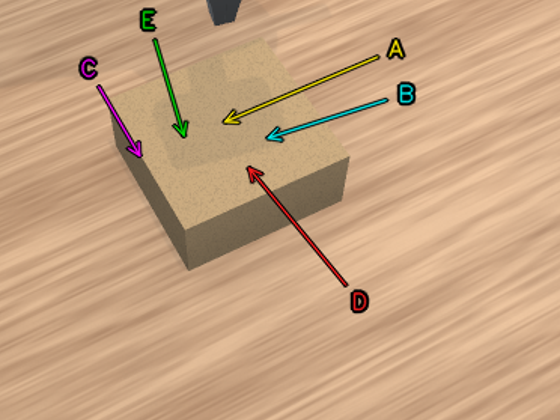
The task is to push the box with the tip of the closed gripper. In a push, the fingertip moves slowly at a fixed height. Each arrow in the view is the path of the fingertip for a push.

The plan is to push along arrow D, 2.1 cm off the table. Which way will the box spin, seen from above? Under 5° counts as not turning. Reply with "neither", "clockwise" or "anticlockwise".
neither
